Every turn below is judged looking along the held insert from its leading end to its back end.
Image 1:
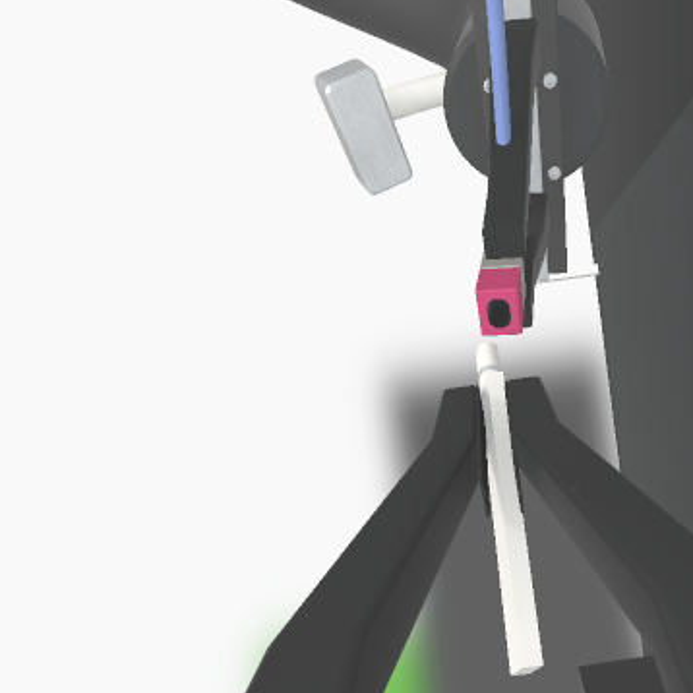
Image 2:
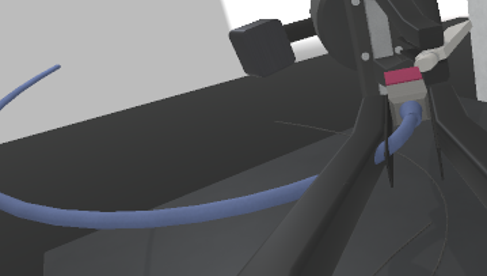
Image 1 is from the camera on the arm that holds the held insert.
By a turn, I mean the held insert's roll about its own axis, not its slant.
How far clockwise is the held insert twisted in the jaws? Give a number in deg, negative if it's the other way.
-14

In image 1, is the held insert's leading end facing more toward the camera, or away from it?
Away
